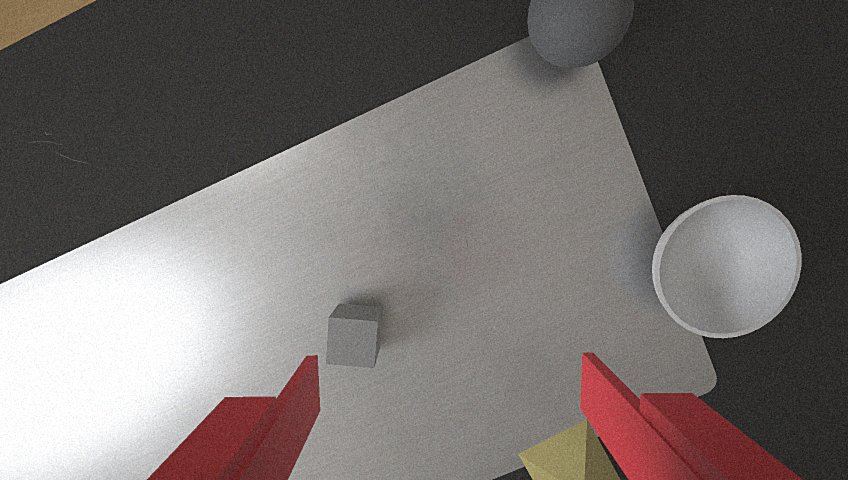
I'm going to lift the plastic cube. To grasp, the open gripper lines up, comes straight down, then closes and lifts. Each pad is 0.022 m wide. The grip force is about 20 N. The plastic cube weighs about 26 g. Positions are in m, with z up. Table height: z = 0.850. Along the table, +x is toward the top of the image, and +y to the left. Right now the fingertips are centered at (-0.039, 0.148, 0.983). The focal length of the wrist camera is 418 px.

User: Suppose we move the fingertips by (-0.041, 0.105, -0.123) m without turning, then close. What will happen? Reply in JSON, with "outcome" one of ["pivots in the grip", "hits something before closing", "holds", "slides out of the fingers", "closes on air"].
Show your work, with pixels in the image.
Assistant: Open fingertips: (214, 354) and (358, 353)
Their height above the table: 0.009 m
Way in: a finger hits the plastic cube at (357, 366).
Answer: {"outcome": "hits something before closing"}
